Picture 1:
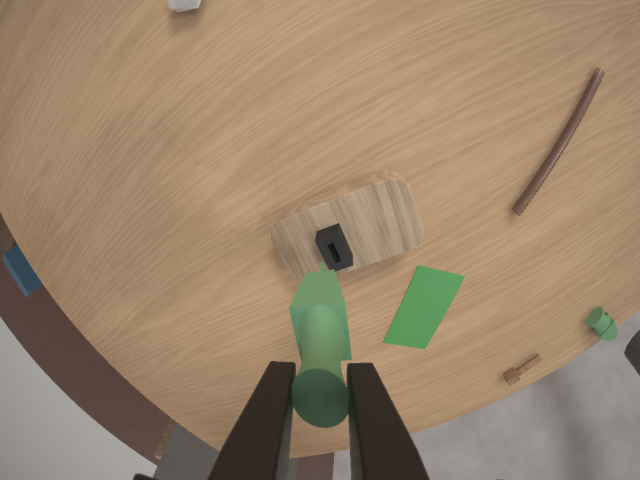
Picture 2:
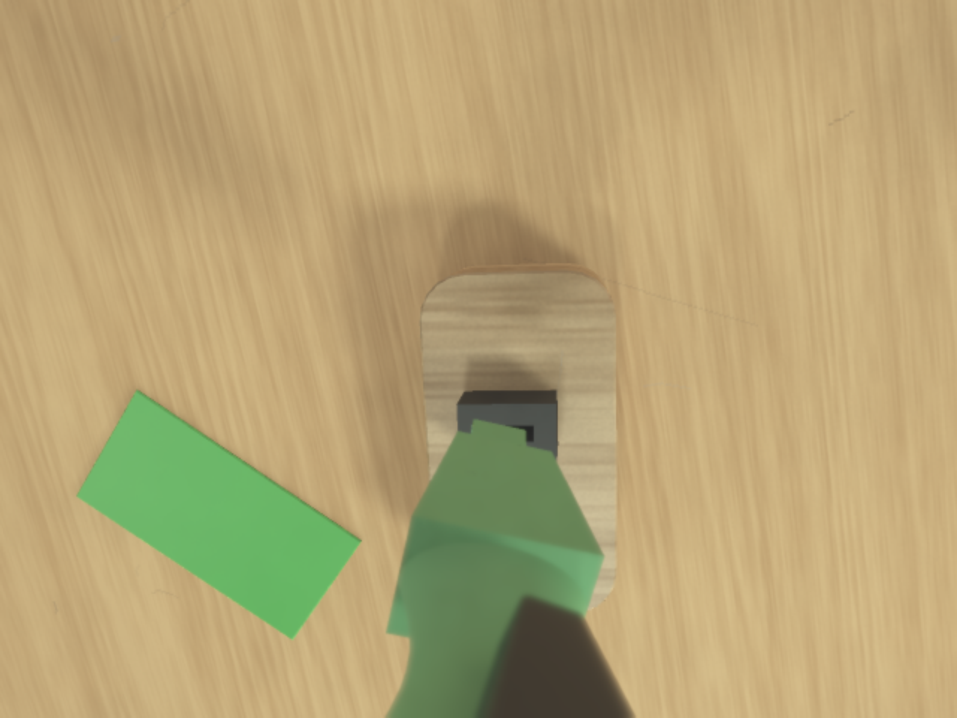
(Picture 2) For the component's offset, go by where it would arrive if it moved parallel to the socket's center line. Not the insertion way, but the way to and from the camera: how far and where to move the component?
4.4 mm farther from the camera

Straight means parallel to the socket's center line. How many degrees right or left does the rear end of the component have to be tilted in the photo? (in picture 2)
6° left.

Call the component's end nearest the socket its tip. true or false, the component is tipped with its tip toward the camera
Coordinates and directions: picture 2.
true

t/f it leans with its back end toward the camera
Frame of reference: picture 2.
false

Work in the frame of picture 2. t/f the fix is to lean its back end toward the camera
true

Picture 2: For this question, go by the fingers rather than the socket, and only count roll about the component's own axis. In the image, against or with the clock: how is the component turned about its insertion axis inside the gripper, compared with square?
against the clock

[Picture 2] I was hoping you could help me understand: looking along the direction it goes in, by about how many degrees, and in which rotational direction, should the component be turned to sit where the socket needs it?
15° counterclockwise

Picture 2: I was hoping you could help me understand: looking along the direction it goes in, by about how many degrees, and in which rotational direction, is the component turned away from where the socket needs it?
15° clockwise

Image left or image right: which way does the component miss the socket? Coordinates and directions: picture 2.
Image left
